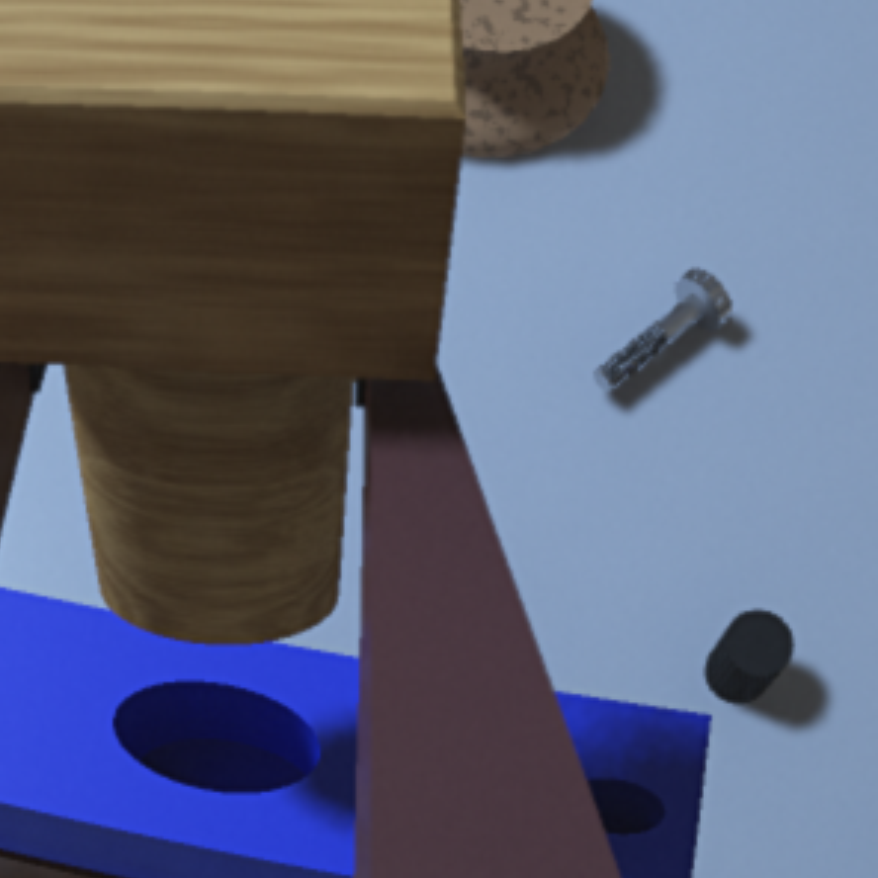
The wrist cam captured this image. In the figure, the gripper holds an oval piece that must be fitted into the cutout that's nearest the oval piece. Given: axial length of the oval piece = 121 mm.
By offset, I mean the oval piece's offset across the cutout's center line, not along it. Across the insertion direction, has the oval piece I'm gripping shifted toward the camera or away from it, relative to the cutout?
It has shifted away from the camera.

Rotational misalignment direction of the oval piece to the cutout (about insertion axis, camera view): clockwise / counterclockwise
counterclockwise

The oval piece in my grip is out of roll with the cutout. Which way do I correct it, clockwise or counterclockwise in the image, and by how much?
Clockwise, by 9°.

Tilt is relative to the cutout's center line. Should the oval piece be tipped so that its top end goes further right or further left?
left

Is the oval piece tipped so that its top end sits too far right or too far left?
right

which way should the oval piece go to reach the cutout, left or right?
left

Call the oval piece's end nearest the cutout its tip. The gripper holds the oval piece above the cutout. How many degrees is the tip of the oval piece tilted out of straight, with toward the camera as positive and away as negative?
+10°
